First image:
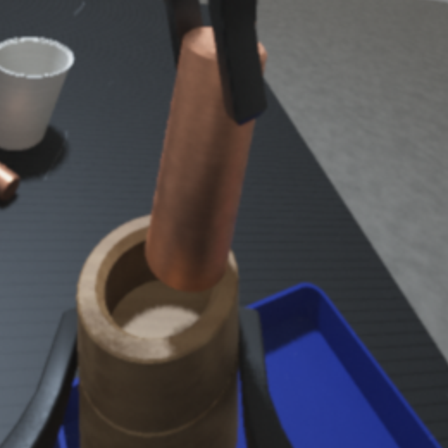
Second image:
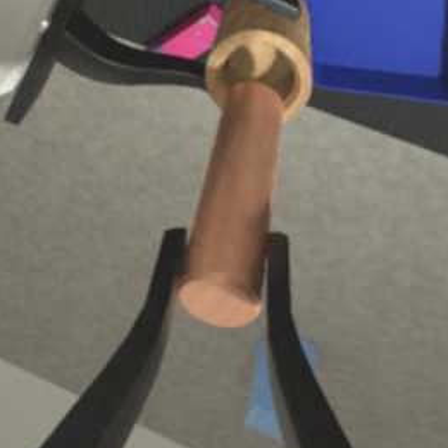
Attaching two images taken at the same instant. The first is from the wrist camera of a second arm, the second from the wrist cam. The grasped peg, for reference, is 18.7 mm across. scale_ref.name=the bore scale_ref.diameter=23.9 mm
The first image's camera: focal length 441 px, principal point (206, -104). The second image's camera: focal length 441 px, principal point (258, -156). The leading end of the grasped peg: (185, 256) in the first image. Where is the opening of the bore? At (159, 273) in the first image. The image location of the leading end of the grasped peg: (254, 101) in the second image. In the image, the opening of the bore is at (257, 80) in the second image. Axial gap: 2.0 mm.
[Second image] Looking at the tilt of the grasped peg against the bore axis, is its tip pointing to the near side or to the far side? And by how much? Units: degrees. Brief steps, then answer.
Tip at (254, 101)
30 mm back along its center line: (235, 203)
If it were straight, that would be at (243, 188)
The difference has a component of 17.6 px to the far side
At about 3.28 px/mm, that's 17.6 / 3.28 = 5.4 mm
Its rear end leans asin(5.4 / 30) = 10° that way, so its tip points to the near side
Answer: Near side, 10 degrees

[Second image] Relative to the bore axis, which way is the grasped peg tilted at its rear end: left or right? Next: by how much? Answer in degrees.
Left, 3 degrees

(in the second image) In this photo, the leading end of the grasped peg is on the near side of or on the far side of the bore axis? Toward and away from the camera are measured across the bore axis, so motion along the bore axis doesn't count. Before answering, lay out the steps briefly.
The second image: tip at (254, 101), bore at (257, 80)
The first image: tip at (185, 256), bore at (159, 273)
Let g be the gap along the axis, d the offset away from the second image's camera, and s the offset to the right in the second image
s ≈ -0.1 mm
In the second image it looks 6.1 mm out along the axis: 0.62 g + 0.79 d = 6.1
In the first image it looks 6.0 mm across the axis (right is positive): 0.97 d - 0.24 s = 6.0
Solving: g = 2.0 mm, d = 6.2 mm
Answer: Far side
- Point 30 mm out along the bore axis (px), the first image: (157, 142)
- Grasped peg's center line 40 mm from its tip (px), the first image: (217, 84)
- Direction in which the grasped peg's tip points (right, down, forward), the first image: [-0.18, 0.98, 0.04]
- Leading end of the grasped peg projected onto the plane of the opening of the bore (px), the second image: (255, 96)
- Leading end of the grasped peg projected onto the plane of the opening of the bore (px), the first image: (185, 265)

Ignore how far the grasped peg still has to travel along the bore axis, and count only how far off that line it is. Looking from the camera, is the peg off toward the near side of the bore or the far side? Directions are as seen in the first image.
Far side
